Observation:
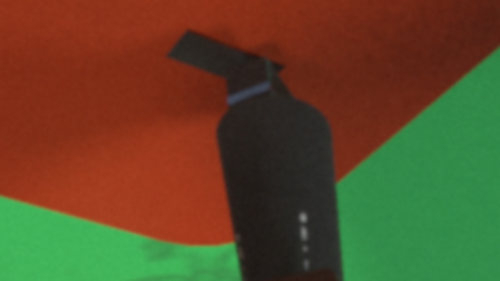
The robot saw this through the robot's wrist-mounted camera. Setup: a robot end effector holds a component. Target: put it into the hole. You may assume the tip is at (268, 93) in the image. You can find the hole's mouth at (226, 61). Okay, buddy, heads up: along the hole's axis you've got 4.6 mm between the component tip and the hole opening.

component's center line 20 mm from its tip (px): (289, 256)
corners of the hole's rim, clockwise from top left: (187, 28), (286, 66), (261, 92), (164, 56)
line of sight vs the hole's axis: 48°
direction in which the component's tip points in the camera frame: [-0.04, -0.88, 0.48]
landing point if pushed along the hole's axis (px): (265, 61)
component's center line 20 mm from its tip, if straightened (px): (286, 252)

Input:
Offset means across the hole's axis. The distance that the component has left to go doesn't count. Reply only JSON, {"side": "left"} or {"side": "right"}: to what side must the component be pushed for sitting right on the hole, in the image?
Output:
{"side": "left"}

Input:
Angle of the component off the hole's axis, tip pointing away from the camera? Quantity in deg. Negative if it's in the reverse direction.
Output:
-2

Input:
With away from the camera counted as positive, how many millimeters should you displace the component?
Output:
-0.7 mm

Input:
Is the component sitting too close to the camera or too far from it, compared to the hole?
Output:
Too far

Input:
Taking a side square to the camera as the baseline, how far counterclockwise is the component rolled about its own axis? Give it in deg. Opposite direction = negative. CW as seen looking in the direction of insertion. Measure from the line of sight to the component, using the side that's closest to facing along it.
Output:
19

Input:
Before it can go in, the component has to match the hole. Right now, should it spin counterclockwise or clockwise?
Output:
counterclockwise

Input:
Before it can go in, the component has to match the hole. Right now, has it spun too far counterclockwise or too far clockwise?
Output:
clockwise

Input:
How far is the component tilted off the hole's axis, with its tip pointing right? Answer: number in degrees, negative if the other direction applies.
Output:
-1
